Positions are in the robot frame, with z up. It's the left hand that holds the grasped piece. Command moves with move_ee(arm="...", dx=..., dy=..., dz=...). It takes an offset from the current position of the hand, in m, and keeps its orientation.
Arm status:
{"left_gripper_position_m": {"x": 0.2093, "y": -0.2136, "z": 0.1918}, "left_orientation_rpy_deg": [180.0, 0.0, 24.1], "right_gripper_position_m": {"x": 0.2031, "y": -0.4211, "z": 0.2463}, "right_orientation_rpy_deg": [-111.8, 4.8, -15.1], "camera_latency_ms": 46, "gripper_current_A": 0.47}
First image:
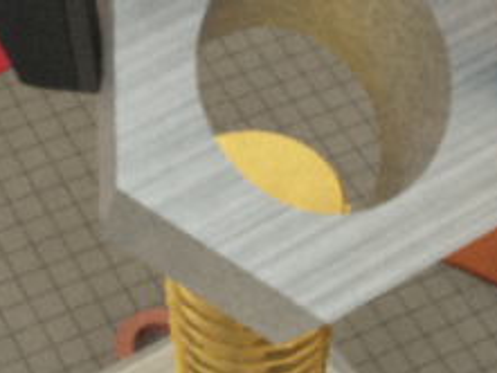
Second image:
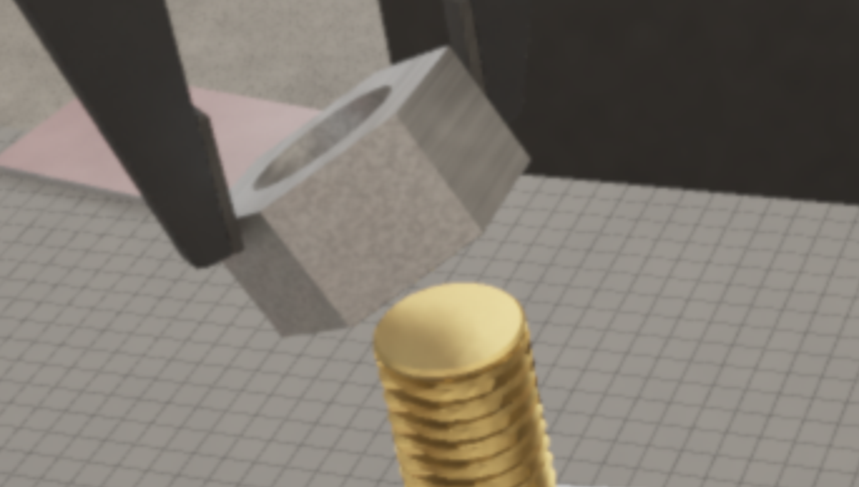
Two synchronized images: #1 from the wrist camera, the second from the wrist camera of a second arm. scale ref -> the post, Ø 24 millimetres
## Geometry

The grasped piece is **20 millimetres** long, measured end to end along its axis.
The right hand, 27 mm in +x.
move_ee(arm="right", dx=0.0270, dy=0.0000, dz=0.0000)
